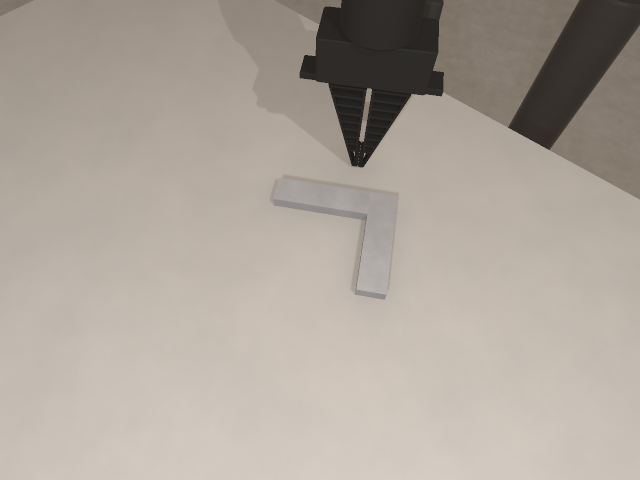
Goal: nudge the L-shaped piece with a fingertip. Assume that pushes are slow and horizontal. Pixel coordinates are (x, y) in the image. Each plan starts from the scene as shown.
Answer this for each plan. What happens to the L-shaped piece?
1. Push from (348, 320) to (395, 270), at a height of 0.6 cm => It slides, and turns counterclockwise by about 20° (seen from above).
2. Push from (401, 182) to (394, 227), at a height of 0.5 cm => It slides, and turns clockwise by about 25° (seen from above).
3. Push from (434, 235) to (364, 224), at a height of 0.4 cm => It slides along with almost no turn.
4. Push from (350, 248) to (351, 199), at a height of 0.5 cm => It slides along with almost no turn.
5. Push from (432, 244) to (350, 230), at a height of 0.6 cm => It slides, and turns clockwise by about 5° (seen from above).
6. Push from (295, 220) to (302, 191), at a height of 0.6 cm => It slides, and turns clockwise by about 15° (seen from above).
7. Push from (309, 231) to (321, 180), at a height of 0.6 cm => It slides, and turns clockwise by about 30° (seen from above).
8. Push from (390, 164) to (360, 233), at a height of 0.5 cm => It slides, and turns clockwise by about 20° (seen from above).
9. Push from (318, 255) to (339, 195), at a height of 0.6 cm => It slides, and turns clockwise by about 10° (seen from above).
